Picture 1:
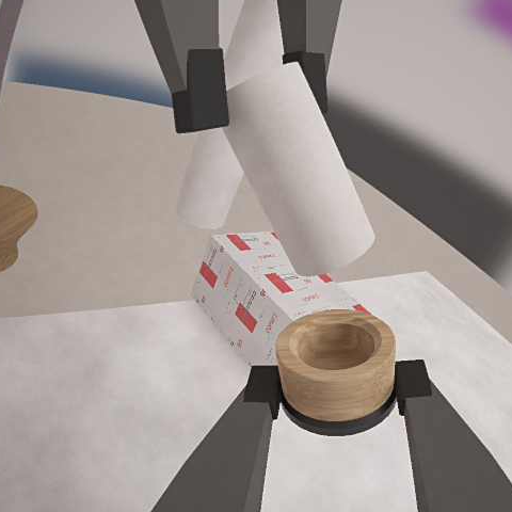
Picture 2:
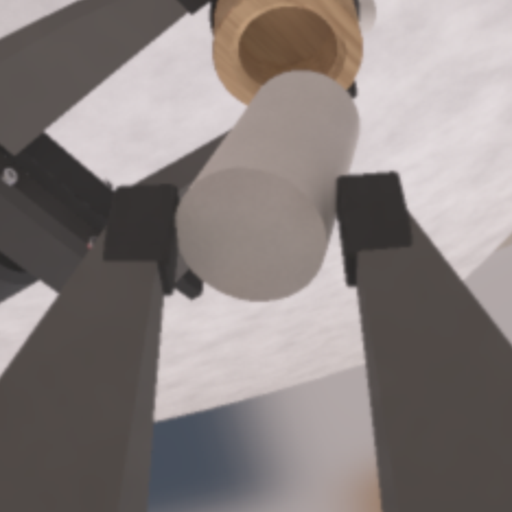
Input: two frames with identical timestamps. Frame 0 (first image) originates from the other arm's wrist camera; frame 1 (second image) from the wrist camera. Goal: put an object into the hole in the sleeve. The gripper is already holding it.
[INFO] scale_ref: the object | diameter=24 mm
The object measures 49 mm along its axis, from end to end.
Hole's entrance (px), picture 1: [335, 339]
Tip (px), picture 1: [334, 251]
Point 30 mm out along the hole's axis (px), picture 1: [329, 249]
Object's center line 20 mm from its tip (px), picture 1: [303, 186]
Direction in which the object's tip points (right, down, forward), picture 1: [0.40, 0.84, 0.37]
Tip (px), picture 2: [303, 124]
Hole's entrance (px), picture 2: [288, 54]
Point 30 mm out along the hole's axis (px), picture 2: [294, 129]
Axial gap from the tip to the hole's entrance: 28.6 mm
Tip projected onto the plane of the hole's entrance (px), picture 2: [296, 54]
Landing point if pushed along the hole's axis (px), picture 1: [339, 336]

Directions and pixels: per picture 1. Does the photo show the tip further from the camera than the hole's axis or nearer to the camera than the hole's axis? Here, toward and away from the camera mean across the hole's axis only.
Further

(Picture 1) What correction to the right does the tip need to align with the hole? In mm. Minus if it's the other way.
-1.3

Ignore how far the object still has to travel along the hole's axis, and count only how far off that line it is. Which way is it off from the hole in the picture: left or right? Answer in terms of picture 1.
Right

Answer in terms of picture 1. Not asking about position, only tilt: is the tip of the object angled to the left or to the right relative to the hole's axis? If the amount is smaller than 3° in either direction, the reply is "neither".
Right

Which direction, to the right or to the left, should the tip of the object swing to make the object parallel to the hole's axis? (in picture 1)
Left

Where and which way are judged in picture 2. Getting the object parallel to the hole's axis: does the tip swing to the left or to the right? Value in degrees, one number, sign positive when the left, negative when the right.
12

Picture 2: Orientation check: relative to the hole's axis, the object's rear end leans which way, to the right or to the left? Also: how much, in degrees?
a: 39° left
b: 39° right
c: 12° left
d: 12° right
c
